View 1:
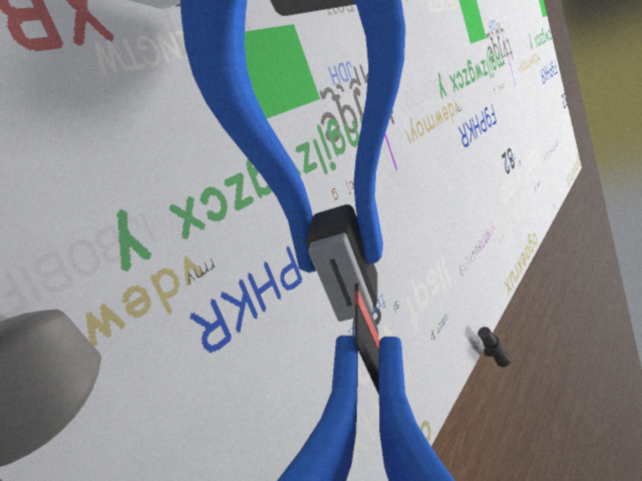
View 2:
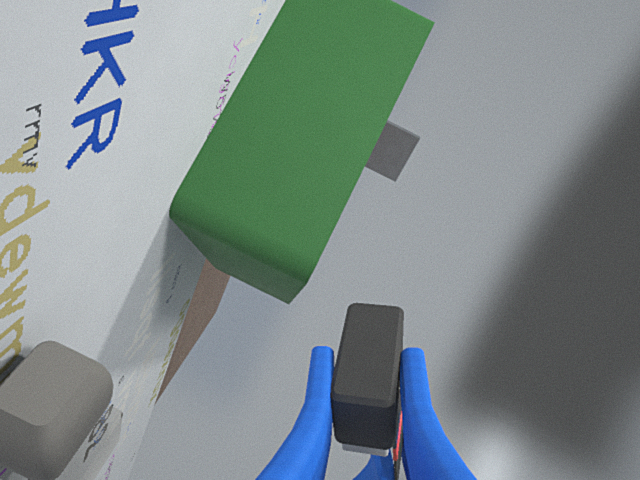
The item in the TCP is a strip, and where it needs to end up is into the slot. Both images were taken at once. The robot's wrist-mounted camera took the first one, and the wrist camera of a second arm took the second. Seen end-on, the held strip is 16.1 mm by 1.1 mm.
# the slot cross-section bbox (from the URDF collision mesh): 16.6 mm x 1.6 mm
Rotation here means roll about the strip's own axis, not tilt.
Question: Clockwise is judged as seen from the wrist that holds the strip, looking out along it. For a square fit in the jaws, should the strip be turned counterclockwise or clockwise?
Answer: clockwise
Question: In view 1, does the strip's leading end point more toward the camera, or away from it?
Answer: away
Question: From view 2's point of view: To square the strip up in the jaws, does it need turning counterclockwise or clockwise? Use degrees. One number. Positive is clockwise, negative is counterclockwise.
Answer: -20
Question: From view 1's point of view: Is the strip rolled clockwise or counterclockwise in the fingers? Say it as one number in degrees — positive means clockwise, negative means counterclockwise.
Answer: -20
